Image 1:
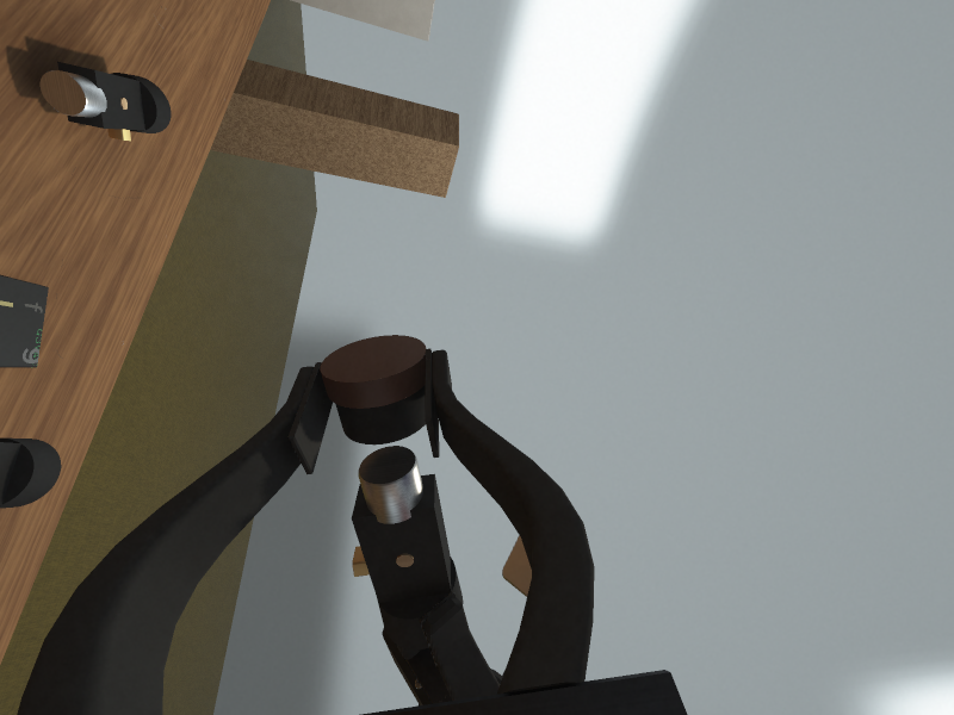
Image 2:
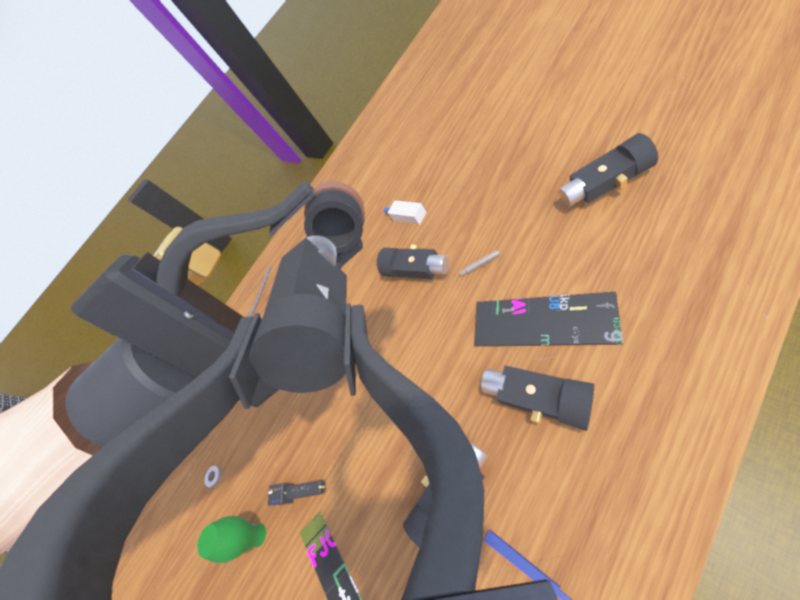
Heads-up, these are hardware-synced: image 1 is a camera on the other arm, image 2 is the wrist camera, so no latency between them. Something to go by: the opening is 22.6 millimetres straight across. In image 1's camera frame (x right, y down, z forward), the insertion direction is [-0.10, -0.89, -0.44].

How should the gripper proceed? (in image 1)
Move the grasped piece 3.9 mm to the right and 11.3 mm further from the camera. Then slide it straight in.
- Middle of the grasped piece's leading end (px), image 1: (387, 463)
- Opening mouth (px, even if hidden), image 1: (388, 417)
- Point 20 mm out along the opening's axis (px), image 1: (398, 462)
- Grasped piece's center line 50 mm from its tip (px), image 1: (412, 564)
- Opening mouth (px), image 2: (333, 228)
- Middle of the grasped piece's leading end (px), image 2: (317, 252)
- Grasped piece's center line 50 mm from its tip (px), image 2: (308, 313)
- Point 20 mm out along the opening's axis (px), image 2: (332, 246)
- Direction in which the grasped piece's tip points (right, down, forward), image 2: [-0.11, -0.60, 0.79]
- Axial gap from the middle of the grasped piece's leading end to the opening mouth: 10.5 mm
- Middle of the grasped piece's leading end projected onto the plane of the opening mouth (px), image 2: (319, 242)
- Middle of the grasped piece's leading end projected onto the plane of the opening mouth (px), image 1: (381, 438)
